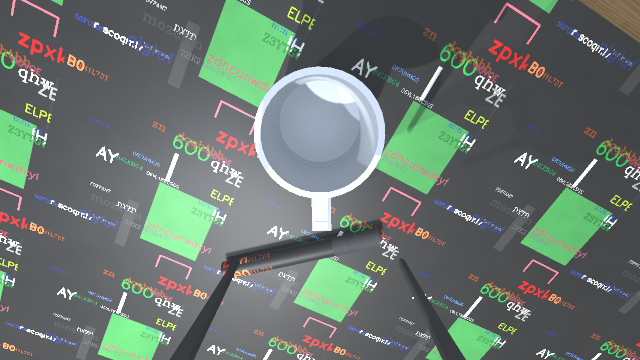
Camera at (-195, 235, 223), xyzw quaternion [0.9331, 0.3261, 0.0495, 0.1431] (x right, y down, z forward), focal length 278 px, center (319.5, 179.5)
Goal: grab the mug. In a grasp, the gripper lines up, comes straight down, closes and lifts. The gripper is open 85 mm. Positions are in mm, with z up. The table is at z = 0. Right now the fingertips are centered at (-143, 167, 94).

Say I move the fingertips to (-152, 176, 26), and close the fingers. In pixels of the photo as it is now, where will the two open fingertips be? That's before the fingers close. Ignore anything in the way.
(260, 194) and (373, 195)

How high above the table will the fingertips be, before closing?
26 mm

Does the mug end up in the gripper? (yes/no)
yes

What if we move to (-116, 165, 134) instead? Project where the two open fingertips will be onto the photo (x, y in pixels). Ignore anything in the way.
(263, 352) and (467, 353)

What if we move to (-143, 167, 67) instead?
(251, 235) and (387, 236)

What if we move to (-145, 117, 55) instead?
(212, 273) and (332, 274)

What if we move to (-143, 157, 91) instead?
(230, 270) and (383, 271)
